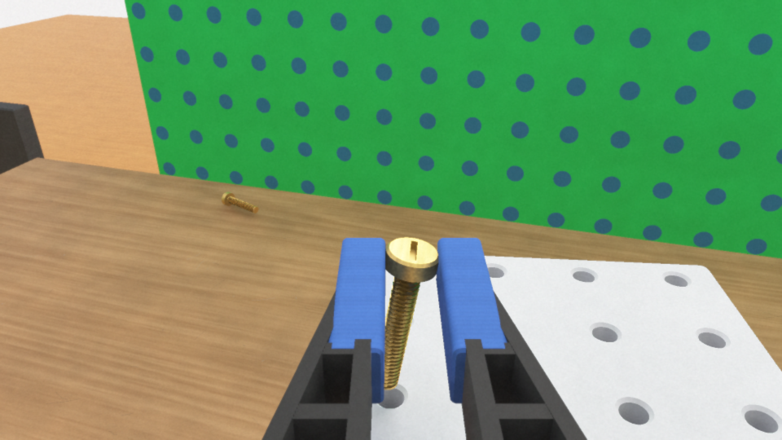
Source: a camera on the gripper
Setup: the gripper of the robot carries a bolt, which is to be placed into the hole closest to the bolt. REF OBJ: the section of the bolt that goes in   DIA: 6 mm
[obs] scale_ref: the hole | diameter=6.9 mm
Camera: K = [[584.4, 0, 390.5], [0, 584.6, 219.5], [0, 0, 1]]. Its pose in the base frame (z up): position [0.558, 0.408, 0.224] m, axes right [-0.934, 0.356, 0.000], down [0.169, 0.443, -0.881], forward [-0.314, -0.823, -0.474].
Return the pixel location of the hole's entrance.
(390, 395)
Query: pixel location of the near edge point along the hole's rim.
(390, 405)
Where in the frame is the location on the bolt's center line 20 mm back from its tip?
(400, 314)
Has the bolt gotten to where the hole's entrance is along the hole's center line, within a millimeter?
No
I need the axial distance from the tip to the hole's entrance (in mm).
5.0 mm
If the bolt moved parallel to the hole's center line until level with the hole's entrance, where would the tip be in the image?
(385, 397)
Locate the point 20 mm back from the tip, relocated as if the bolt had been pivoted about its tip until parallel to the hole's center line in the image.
(385, 313)
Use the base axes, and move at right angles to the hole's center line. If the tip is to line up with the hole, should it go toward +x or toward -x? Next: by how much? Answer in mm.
-x, 1.3 mm
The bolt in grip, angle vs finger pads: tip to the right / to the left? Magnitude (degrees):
Left, 9°
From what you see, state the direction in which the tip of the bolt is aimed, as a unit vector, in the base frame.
[0.15, -0.05, -0.99]
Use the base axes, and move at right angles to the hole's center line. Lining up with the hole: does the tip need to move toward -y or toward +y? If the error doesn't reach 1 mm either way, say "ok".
ok
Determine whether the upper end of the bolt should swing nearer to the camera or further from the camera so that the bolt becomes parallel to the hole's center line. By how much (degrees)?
0°
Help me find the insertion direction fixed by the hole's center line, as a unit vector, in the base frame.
[0.00, 0.00, -1.00]
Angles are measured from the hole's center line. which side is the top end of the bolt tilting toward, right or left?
right
